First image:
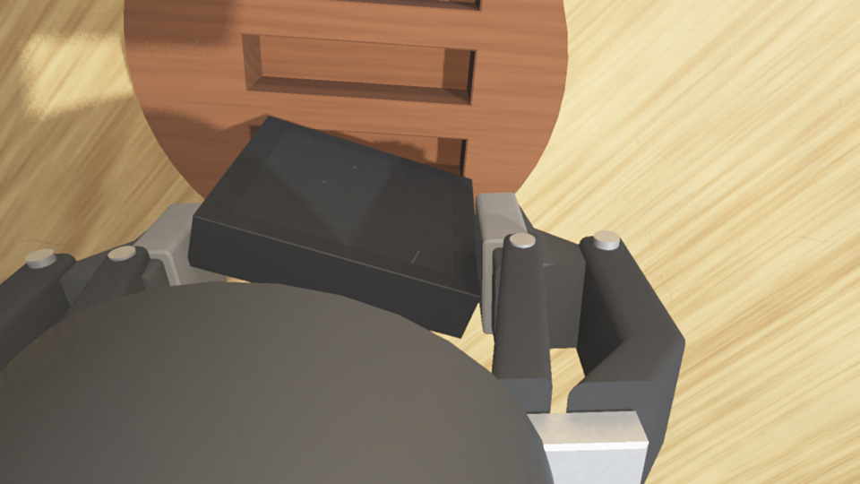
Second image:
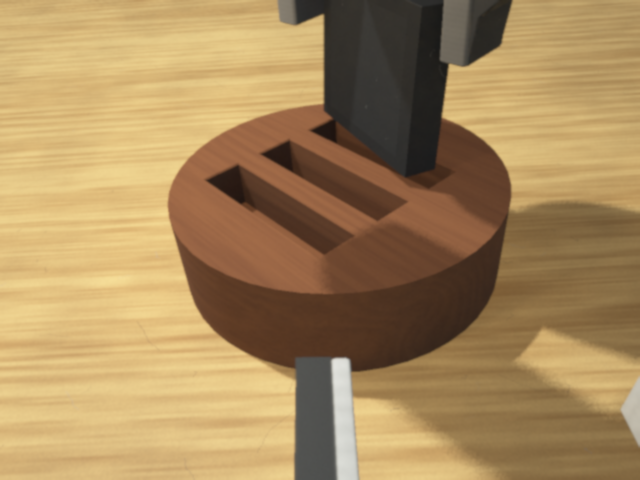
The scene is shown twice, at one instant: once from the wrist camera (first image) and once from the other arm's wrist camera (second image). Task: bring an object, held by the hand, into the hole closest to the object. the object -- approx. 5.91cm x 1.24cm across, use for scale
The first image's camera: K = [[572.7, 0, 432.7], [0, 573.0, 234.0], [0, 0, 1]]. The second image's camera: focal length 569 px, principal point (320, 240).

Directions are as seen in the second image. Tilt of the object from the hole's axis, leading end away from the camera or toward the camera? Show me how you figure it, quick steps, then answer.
Leading end at (374, 137)
30 mm back along its center line: (378, 58)
If it were straight, that would be at (374, 59)
The difference has a component of 0.9 px away from the camera
At about 1.12 px/mm, that's 0.9 / 1.12 = 0.8 mm
Its rear end leans asin(0.8 / 30) = 2° that way, so its leading end points toward the camera
Answer: Toward
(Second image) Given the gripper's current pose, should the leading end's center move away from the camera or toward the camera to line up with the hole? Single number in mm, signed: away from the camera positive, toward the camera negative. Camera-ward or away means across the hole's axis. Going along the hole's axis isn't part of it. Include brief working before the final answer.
The second image: leading end at (374, 137), hole at (377, 148)
The first image: leading end at (367, 166), hole at (358, 157)
Let g be the gap along the axis, d the offset away from the second image's camera, and s the offset to the right in the second image
s ≈ -1.1 mm
In the second image it looks 4.1 mm out along the axis: 0.87 g + 0.5 d = 4.1
In the first image it looks 3.2 mm across the axis (right is positive): 0.86 d - 0.51 s = 3.2
Solving: g = 2.9 mm, d = 3.1 mm
Answer: -3.1
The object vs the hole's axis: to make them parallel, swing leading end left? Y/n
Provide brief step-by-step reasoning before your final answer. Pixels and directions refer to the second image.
Leading end at (374, 137)
30 mm back along its center line: (378, 58)
If it were straight, that would be at (374, 59)
The difference has a component of 5.0 px right
At about 2.93 px/mm, that's 5.0 / 2.93 = 1.7 mm
Its rear end leans asin(1.7 / 30) = 3° that way, so its leading end points left
Answer: No
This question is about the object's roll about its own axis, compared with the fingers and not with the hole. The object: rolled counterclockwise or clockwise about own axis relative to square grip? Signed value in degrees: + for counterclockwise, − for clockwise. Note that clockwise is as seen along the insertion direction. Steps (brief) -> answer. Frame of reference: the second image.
Across its leading end, its midline runs from (360, 141) to (388, 134)
Square in the fingers, that would run from (363, 143) to (384, 132)
So it's rolled about 20° clockwise
Answer: -20
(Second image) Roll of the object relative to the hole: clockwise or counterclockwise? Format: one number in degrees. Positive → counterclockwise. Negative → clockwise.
-15
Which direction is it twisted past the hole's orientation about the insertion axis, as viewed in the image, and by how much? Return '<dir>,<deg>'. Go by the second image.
clockwise,15
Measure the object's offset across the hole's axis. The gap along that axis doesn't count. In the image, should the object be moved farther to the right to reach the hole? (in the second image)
Yes
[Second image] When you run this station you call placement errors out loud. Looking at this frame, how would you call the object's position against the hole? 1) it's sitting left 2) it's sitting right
1
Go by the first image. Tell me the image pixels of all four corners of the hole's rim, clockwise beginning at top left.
(248, 126), (466, 140), (462, 187), (253, 174)
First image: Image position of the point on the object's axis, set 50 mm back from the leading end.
(339, 267)
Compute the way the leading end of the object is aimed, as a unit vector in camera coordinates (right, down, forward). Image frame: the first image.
[0.02, -0.53, 0.85]
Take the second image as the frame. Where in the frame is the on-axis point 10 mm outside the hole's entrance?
(377, 124)
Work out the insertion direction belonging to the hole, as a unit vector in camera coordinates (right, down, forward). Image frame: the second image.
[0.06, 0.78, 0.63]
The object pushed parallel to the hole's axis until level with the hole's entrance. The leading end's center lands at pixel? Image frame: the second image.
(374, 144)
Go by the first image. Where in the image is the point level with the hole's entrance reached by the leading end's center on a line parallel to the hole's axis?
(368, 163)
